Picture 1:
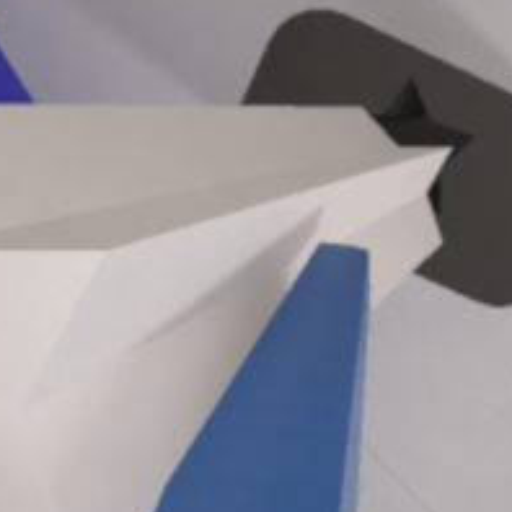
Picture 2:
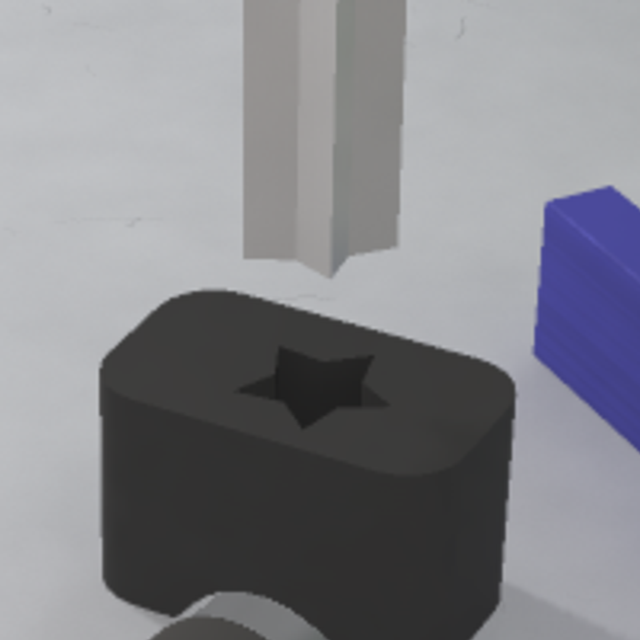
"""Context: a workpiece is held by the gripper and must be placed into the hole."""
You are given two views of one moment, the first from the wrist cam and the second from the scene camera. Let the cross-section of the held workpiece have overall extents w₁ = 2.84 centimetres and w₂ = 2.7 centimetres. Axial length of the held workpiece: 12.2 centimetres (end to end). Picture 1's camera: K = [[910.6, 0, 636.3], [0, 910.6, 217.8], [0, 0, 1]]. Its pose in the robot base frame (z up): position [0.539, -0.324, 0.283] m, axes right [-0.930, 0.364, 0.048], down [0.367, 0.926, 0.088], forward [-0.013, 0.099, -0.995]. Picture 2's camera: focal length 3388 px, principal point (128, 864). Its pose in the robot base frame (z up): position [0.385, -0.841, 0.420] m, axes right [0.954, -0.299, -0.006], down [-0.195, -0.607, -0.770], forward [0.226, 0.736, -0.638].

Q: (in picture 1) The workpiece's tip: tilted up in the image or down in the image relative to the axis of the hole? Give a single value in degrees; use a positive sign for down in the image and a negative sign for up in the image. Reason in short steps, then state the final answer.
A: Tip at (380, 187)
50 mm back along its center line: (295, 221)
If it were straight, that would be at (289, 209)
The difference has a component of 12.4 px down in the image
At about 7.76 px/mm, that's 12.4 / 7.76 = 1.6 mm
Its tail end leans asin(1.6 / 50) = 2° that way, so its tip points up in the image
Final answer: -2

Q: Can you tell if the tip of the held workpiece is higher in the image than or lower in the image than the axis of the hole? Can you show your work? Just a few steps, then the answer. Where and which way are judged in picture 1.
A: Tip at (380, 187), hole at (403, 150)
Gap along the axis ≈ 26.4 mm
Pushed straight in, it lands at (409, 181)
Its miss has a component of 30.9 px down in the image
Scale that way ≈ 4.74 px/mm
Offset = 30.9 / 4.74 = 6.5 mm
Final answer: Lower

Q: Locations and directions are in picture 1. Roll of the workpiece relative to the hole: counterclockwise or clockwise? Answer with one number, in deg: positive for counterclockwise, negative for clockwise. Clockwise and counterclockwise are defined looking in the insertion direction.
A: 19
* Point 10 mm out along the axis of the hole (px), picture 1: (393, 150)
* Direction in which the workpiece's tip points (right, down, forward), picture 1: [-0.06, -0.12, 0.99]
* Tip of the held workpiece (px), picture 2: (316, 241)
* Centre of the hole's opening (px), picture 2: (316, 385)
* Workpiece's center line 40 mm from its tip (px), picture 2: (320, 34)
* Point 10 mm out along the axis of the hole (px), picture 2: (318, 338)
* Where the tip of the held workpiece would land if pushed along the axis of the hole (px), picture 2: (311, 366)

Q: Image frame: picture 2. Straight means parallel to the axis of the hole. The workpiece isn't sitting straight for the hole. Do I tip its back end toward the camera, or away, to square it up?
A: Toward
